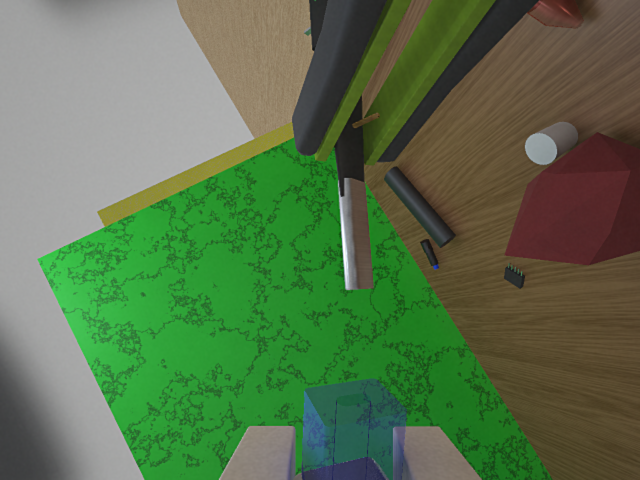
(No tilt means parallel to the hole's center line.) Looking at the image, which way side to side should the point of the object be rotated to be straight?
Left

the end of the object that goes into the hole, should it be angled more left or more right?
left

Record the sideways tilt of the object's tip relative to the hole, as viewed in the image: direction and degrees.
Right, 8°

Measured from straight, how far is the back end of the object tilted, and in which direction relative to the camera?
14°, away from the camera

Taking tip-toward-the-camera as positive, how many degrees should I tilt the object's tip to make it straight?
-14 degrees

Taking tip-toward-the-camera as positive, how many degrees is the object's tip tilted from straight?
14 degrees
